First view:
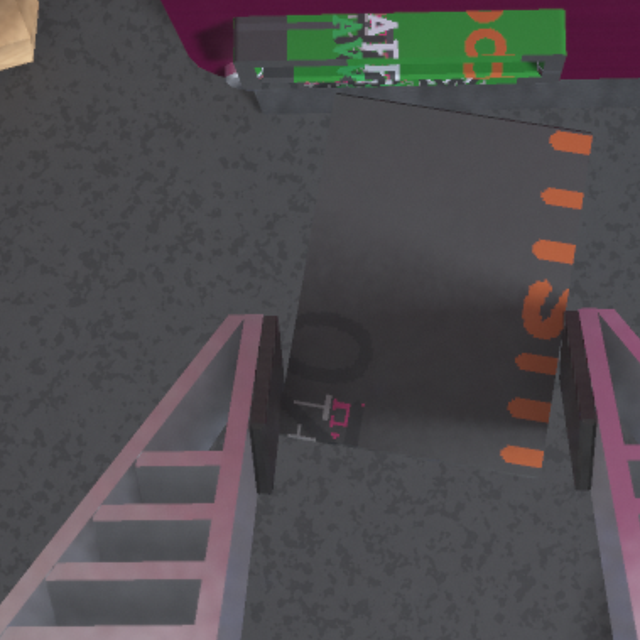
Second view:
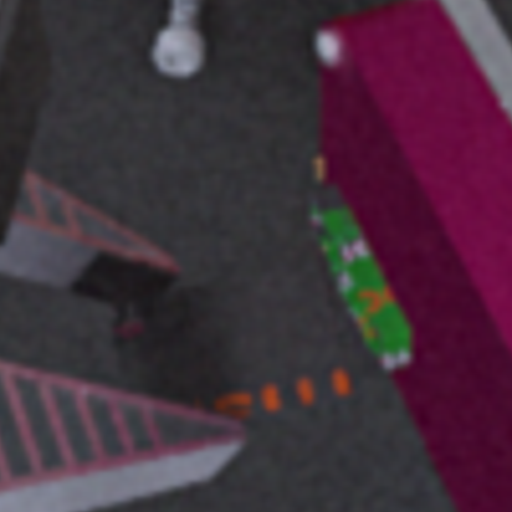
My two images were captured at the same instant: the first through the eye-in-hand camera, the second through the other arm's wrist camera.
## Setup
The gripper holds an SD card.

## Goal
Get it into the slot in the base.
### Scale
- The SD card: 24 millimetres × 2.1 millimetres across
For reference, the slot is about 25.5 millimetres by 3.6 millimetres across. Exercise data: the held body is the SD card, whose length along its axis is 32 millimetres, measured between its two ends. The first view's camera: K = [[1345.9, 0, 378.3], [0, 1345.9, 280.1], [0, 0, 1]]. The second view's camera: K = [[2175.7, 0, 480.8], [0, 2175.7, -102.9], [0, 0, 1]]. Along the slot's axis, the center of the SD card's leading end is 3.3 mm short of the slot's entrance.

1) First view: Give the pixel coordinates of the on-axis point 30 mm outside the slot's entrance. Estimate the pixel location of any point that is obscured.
(404, 399)
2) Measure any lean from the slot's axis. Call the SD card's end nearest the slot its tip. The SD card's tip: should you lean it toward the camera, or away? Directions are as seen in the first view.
away
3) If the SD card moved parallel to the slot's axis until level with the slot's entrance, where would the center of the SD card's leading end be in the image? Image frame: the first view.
(462, 80)
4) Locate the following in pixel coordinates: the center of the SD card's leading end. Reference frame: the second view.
(337, 327)
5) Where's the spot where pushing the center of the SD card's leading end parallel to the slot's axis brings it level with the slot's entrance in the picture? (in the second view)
(358, 320)
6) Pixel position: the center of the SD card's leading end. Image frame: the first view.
(463, 114)
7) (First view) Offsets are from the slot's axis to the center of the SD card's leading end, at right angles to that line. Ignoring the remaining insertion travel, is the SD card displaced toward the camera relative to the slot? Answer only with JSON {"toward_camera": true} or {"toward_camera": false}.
{"toward_camera": false}
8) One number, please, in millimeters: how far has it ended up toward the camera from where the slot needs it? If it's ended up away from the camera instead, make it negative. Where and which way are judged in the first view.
-2.6 mm
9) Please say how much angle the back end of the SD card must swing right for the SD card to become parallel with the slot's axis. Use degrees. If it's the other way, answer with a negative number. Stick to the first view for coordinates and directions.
10
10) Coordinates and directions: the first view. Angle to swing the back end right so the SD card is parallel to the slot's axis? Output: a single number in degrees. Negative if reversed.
10
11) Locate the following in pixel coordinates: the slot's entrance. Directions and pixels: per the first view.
(399, 72)
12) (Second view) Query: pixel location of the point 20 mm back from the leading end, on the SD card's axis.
(201, 356)
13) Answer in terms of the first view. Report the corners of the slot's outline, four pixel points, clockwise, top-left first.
(259, 69), (540, 62), (537, 75), (263, 81)
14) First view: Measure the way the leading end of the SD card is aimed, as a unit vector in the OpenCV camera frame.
[0.17, -0.98, 0.10]
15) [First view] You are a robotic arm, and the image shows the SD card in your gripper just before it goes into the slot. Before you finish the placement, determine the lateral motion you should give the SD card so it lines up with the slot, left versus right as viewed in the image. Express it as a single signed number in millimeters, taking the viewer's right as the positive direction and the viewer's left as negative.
-5.8 mm
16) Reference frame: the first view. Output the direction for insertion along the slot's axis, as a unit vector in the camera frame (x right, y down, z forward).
[-0.01, -0.98, 0.18]
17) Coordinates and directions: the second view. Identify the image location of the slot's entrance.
(344, 280)
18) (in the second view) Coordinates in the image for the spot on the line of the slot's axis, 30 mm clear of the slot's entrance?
(148, 343)
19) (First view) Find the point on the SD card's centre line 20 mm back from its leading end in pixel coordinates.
(428, 326)
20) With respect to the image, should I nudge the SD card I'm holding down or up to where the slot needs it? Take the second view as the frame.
up
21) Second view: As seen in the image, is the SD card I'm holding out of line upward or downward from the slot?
downward
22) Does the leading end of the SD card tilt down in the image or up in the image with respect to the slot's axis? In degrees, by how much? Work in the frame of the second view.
6° down
